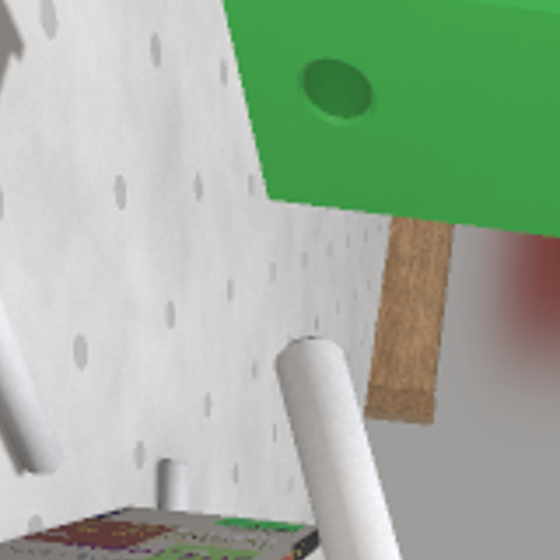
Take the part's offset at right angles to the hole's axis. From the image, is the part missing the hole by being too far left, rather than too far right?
No
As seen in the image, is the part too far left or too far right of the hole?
Too far right
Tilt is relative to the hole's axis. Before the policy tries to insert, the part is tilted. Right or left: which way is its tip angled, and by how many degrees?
Left, 20 degrees
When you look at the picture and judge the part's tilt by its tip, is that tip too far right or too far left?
The tip is too far left.
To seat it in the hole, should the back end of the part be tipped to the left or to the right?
left
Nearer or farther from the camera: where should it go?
farther
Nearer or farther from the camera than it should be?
nearer
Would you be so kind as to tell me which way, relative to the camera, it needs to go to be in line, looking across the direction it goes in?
Away from the camera
